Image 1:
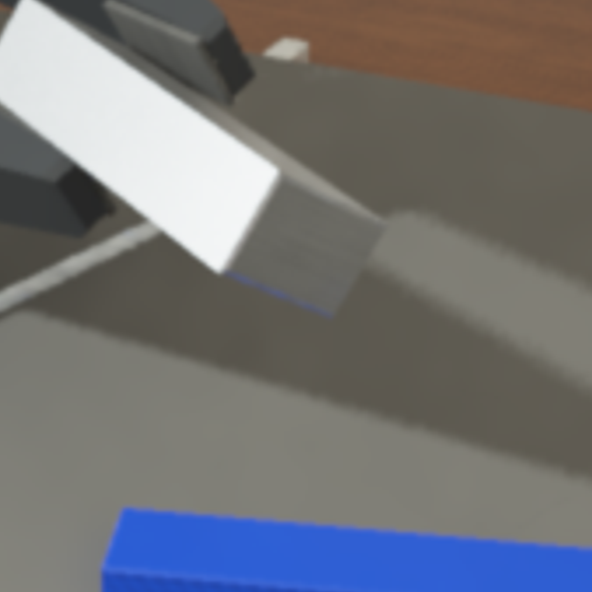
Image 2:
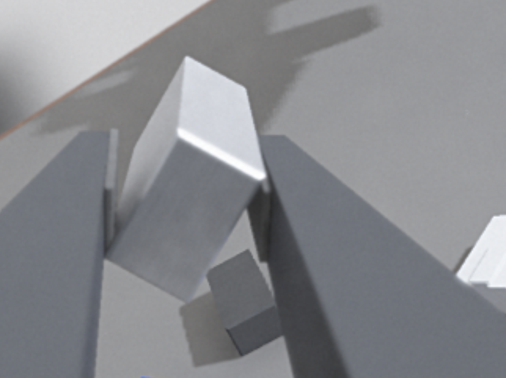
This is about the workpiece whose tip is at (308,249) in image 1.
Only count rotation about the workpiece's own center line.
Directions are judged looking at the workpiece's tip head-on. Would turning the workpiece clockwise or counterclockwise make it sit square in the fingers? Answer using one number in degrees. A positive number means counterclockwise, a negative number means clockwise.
-27
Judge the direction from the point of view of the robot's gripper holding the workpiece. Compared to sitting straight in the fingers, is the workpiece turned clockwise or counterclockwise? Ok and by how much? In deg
Clockwise, 27 degrees
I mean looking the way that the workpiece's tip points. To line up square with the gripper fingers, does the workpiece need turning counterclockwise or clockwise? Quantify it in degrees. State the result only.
Counterclockwise, 27 degrees
